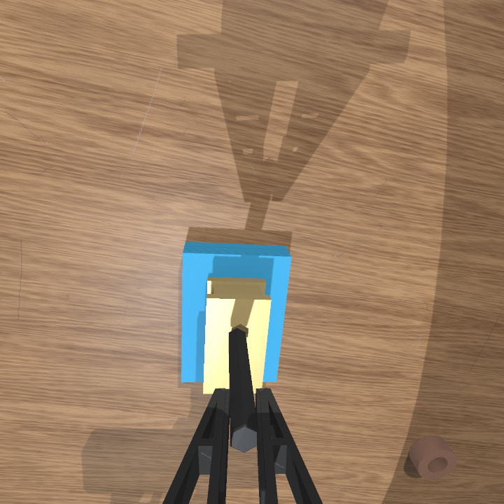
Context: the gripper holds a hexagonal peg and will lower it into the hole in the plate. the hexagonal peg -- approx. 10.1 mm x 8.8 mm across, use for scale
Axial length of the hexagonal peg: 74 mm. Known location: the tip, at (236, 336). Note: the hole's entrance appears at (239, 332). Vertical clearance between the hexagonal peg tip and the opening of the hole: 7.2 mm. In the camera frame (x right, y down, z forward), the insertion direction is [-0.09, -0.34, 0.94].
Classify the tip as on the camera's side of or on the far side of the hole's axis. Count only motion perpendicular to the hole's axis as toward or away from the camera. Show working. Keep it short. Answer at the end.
Tip at (236, 336), hole at (239, 332)
Gap along the axis ≈ 7.2 mm
Pushed straight in, it lands at (236, 328)
Its miss has a component of 4.2 px towards the camera
Scale that way ≈ 1.6 px/mm
Offset = 4.2 / 1.6 = 2.6 mm
So: Camera's side
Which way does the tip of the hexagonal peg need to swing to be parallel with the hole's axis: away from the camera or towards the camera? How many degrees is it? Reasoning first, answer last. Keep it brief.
If it were straight, the hexagonal peg would be seen about 34° from end-on
It's seen about 25° from end-on
Its tail end leans 34 - 25 = 9° towards the camera, so its tip points away from the camera
So: Towards, 9°
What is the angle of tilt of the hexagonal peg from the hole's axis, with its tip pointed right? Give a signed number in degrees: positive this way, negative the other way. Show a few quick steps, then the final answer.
Tip at (236, 336)
50 mm back along its center line: (241, 394)
If it were straight, that would be at (244, 412)
The difference has a component of 1.1 px left
At about 2.64 px/mm, that's 1.1 / 2.64 = 0.4 mm
Its tail end leans asin(0.4 / 50) = 0° that way
So: 0
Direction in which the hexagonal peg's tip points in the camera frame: [-0.07, -0.18, 0.98]
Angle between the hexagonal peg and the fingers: 7°
